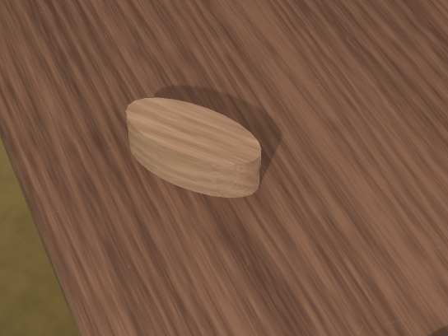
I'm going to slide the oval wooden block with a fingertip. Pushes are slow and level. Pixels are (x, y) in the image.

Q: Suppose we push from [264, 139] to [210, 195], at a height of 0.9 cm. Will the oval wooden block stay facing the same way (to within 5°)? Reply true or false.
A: false
